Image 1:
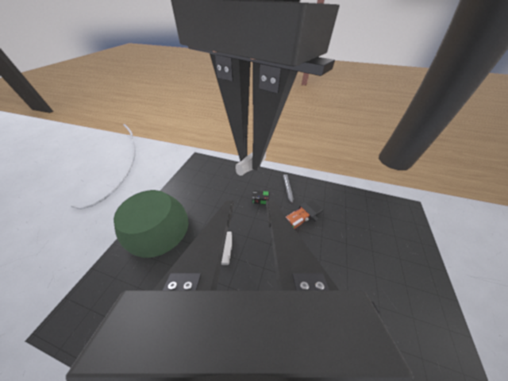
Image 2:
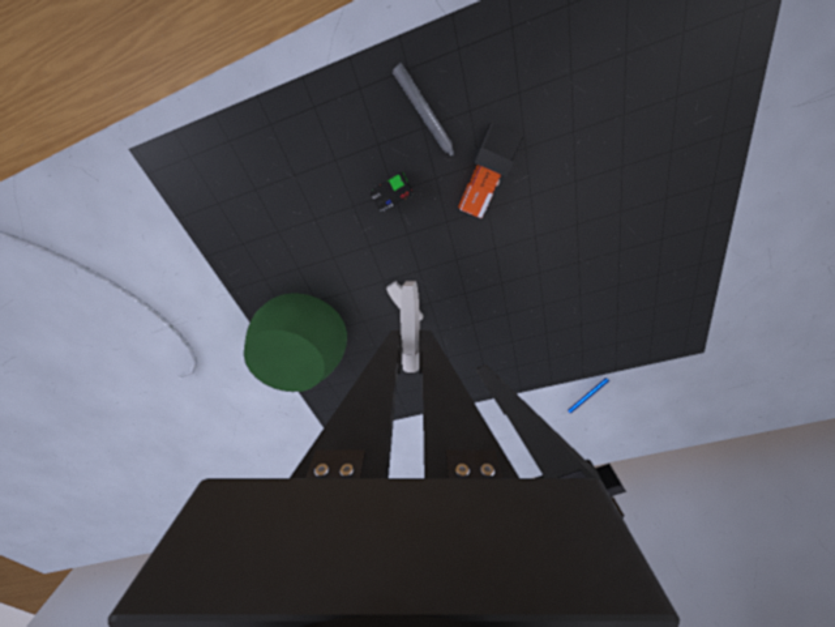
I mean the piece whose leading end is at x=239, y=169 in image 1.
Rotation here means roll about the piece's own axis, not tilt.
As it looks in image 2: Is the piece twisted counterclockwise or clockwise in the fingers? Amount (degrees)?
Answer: clockwise, 9 degrees
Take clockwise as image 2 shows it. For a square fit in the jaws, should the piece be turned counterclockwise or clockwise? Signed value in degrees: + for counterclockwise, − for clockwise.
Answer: 9
